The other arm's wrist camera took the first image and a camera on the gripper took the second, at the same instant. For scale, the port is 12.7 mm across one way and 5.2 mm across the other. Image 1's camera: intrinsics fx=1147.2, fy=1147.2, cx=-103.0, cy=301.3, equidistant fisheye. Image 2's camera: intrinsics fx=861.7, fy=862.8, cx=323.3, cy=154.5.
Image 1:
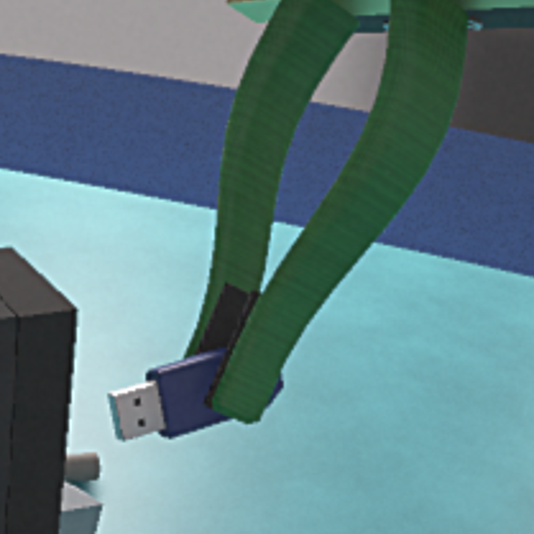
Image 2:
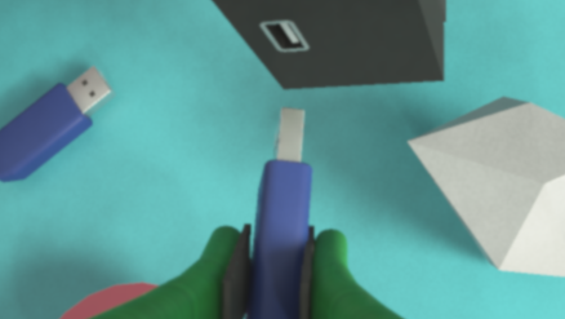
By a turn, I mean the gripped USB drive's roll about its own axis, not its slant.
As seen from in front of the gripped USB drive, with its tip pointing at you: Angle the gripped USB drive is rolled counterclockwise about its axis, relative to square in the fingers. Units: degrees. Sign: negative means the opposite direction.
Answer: +9

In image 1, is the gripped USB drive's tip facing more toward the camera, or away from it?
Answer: Toward

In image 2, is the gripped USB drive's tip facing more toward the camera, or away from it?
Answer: Away
